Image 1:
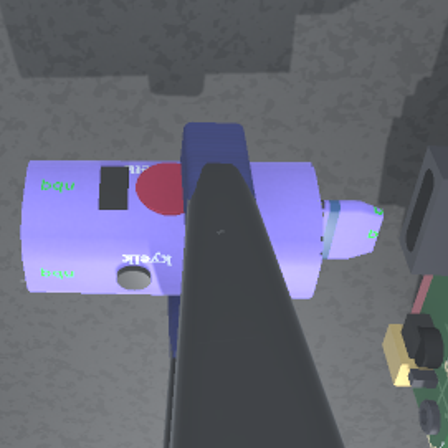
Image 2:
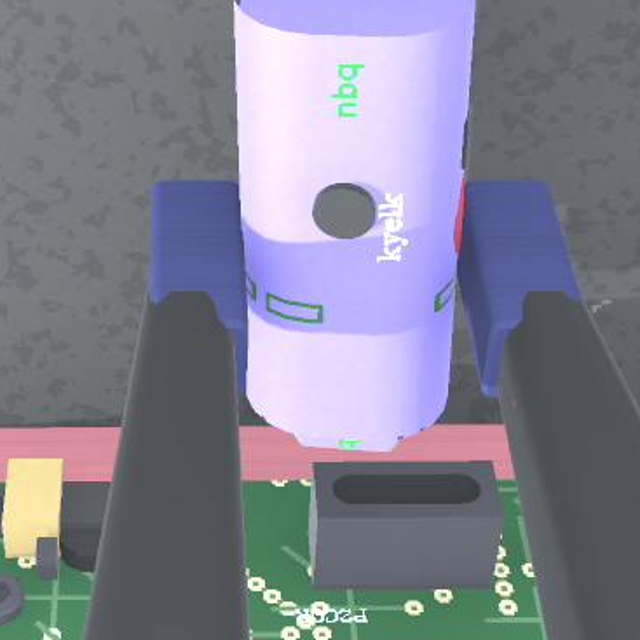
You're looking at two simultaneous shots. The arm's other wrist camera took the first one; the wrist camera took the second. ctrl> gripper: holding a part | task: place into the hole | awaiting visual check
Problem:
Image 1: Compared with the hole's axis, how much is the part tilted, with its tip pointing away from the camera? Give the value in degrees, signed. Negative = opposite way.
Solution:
-2.0
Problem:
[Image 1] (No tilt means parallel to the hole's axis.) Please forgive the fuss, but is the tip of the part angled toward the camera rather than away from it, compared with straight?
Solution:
Yes
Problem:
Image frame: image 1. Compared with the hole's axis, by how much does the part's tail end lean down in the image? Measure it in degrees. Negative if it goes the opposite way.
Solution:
1.4
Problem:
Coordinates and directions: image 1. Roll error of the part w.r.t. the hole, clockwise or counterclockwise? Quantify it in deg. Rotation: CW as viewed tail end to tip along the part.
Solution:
8.8° clockwise
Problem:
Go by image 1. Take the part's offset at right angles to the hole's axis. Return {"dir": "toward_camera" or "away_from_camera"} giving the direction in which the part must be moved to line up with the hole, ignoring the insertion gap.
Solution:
{"dir": "toward_camera"}
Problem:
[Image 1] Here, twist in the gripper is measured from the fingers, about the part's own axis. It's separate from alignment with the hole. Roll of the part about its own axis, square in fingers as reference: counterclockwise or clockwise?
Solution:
clockwise
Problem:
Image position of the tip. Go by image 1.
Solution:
[376, 230]
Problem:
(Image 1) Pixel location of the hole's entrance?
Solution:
[419, 211]
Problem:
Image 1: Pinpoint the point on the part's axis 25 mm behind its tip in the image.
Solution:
[219, 228]
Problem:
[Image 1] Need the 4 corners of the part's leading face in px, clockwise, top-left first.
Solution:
[381, 207], [383, 215], [371, 253], [369, 245]
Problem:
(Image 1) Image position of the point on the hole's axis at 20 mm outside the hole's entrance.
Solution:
[287, 206]
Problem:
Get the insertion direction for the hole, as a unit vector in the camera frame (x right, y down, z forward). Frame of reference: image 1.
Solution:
[1.00, 0.03, -0.07]
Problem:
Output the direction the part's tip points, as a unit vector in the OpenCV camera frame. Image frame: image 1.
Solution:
[0.99, 0.01, -0.10]
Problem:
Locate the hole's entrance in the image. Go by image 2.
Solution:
[406, 488]
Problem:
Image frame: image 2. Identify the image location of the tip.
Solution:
[346, 443]
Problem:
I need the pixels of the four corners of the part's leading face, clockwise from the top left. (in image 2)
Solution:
[301, 434], [392, 441], [392, 452], [299, 445]
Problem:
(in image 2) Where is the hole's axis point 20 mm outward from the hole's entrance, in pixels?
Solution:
[422, 351]
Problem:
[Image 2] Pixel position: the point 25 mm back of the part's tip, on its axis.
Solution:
[349, 261]
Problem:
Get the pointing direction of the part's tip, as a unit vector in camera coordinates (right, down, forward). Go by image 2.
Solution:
[0.05, 0.79, 0.61]
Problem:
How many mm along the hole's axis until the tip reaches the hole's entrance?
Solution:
4.6 mm
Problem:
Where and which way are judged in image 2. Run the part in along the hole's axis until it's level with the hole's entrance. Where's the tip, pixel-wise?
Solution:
[343, 473]
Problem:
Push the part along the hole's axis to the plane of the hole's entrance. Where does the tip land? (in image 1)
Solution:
[405, 232]
